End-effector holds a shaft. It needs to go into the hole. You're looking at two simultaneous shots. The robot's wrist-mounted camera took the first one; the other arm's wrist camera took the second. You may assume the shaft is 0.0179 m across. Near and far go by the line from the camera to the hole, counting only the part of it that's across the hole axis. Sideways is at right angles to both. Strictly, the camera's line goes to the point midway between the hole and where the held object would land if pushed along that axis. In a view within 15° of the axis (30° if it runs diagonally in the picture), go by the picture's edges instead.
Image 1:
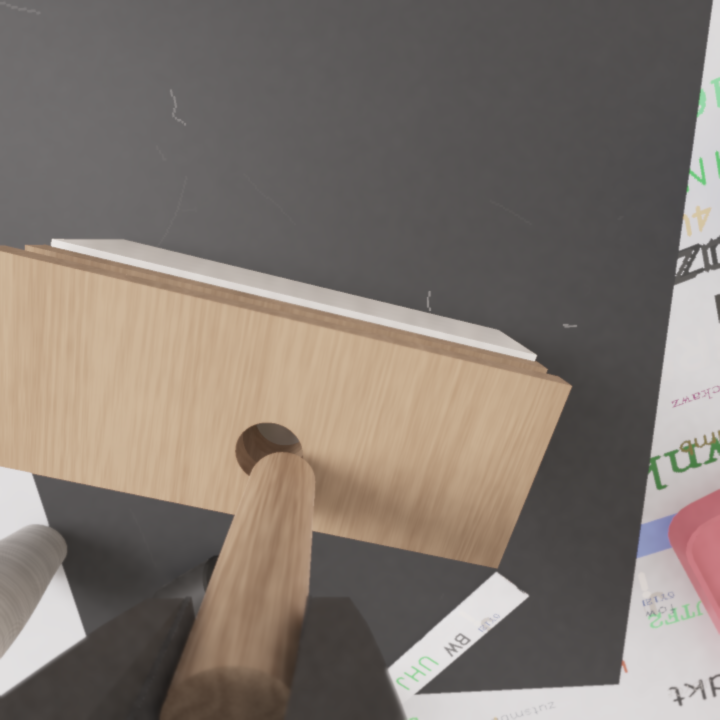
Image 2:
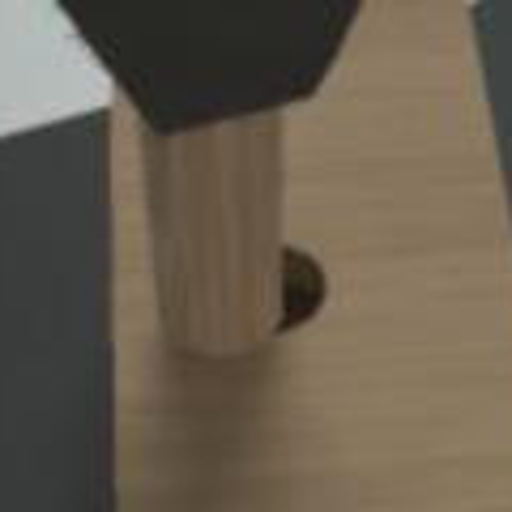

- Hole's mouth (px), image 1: (269, 453)
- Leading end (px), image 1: (282, 482)
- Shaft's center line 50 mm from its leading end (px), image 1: (246, 648)
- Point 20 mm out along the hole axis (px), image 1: (250, 497)
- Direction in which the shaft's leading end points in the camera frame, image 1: [-0.07, -0.21, 0.97]
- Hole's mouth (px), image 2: (263, 288)
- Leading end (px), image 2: (219, 307)
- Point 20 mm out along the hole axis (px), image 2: (250, 180)
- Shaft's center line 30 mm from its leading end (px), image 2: (211, 145)
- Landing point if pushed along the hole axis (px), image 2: (221, 319)
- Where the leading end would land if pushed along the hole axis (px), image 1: (284, 477)

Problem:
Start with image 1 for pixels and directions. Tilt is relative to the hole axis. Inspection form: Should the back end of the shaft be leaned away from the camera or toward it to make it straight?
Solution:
The back end should be leaned 5° away from the camera.

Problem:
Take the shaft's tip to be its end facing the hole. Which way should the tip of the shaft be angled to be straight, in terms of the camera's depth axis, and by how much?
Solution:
Toward the camera, 5°

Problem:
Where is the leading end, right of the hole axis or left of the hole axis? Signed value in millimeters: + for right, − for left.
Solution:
6.2

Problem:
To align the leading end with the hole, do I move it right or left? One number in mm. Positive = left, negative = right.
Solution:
6.2

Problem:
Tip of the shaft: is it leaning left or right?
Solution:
Left.

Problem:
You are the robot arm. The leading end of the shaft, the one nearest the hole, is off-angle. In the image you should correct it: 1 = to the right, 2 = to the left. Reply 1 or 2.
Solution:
1

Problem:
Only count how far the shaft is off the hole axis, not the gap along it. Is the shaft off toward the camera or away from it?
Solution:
away

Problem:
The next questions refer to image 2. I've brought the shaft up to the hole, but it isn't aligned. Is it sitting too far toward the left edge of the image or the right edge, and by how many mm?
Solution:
The left edge, 6.7 mm

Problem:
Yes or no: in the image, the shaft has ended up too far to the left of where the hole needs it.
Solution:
Yes

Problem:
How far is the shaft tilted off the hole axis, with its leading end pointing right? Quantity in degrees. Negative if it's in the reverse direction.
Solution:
-4
